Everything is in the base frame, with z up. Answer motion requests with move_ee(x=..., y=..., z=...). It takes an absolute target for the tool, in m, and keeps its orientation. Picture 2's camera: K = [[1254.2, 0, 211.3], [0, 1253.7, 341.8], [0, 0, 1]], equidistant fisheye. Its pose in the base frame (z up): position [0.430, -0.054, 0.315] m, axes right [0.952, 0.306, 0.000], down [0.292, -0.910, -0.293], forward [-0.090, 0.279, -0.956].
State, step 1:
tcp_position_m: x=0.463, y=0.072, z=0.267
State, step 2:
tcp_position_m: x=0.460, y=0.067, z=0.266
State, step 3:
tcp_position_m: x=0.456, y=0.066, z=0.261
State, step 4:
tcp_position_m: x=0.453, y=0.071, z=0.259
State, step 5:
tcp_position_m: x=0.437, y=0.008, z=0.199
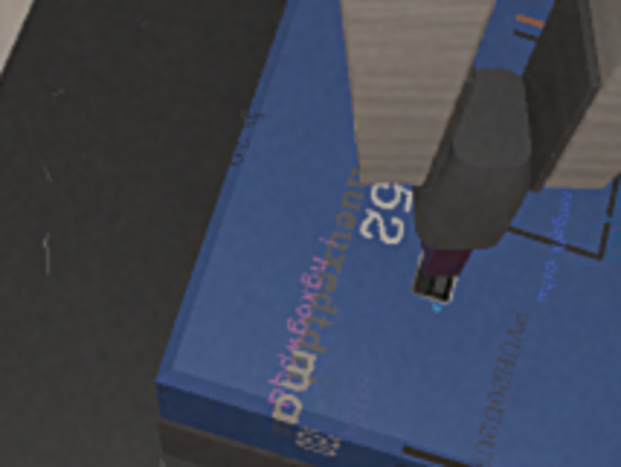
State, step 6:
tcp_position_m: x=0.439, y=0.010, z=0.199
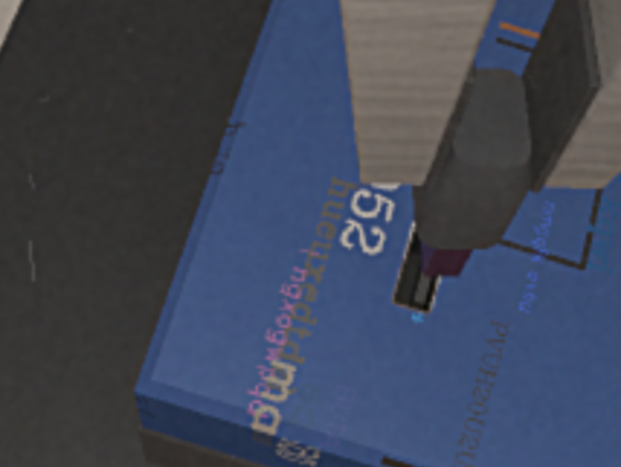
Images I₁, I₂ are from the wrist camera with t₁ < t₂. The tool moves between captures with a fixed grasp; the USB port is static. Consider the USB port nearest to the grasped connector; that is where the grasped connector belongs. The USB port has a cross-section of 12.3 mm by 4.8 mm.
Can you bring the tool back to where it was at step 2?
move_ee(x=0.460, y=0.067, z=0.266)
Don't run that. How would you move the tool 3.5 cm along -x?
move_ee(x=0.404, y=0.010, z=0.199)
